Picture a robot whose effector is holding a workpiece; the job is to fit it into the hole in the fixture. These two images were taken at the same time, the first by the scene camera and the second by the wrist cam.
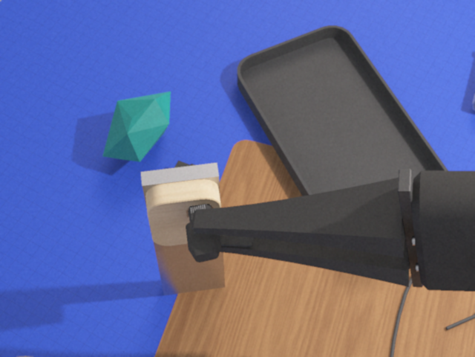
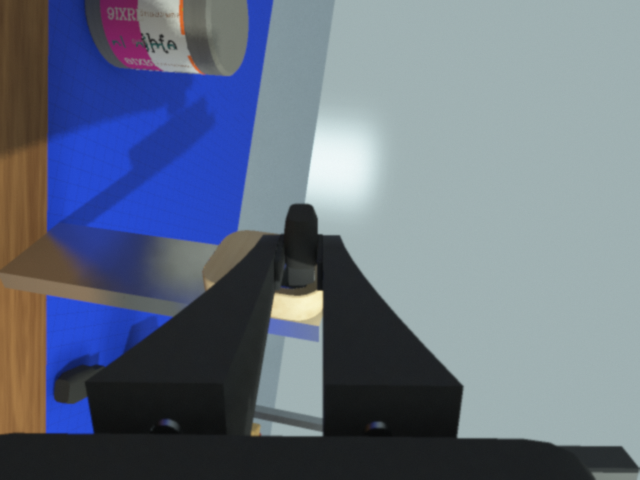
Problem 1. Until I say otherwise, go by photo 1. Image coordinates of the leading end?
(199,209)
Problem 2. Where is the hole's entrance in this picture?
(199,210)
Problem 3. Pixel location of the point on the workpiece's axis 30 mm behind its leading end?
(205,255)
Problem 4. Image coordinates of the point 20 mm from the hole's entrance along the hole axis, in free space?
(204,240)
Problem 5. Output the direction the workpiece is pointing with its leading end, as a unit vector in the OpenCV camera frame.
[-0.14, -0.85, 0.52]
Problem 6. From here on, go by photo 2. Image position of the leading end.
(302,275)
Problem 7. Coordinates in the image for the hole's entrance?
(294,277)
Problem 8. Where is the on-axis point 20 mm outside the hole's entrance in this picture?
(293,237)
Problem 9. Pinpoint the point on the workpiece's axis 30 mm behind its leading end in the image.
(301,214)
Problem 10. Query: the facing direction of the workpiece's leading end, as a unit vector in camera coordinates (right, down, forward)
[-0.01, 0.83, 0.57]
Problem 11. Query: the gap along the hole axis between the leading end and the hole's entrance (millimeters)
1.3 mm
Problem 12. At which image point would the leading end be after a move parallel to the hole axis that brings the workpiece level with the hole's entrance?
(302,278)
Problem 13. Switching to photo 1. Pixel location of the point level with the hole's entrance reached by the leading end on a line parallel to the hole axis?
(199,207)
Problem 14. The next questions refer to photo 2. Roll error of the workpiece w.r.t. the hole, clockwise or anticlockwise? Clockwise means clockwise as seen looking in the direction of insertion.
Anticlockwise
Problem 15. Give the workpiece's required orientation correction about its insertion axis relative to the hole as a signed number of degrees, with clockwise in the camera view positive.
12.4°
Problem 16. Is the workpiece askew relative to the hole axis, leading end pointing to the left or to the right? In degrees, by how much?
0.0 degrees
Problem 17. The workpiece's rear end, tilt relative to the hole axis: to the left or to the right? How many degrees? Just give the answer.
0.0 degrees
